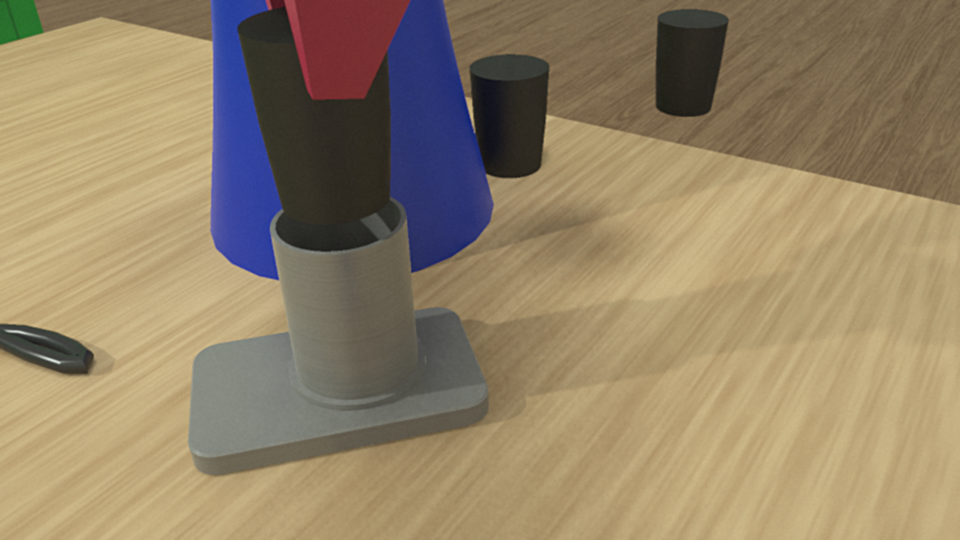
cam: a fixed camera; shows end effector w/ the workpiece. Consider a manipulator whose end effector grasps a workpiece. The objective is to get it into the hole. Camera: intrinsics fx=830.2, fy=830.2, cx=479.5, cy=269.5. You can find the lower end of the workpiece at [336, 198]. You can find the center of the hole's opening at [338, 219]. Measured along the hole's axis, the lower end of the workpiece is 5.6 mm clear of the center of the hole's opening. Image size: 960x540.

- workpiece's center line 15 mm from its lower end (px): [328, 140]
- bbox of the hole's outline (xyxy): [275, 191, 401, 251]
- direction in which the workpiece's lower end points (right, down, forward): [0.03, 0.85, 0.53]
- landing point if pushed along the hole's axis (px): [339, 219]
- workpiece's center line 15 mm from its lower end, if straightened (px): [328, 140]
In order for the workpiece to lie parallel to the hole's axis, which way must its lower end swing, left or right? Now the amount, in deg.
0°
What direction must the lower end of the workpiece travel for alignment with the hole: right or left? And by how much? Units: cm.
0.01 cm left
